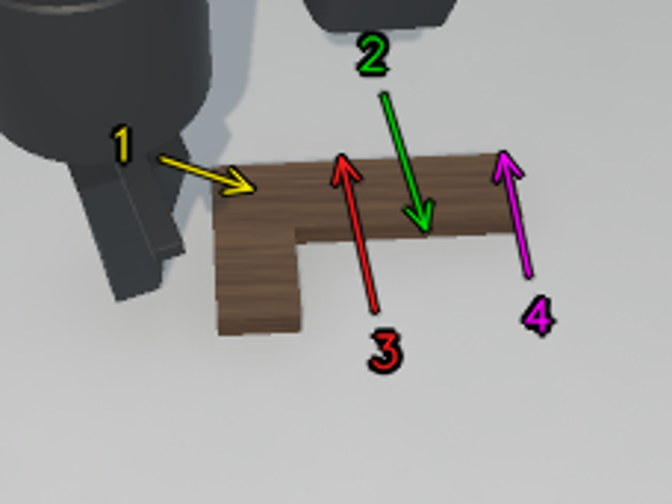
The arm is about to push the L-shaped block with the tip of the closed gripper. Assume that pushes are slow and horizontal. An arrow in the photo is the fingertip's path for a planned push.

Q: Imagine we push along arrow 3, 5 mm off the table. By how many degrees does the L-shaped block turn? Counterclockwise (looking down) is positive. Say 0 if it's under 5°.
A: 18
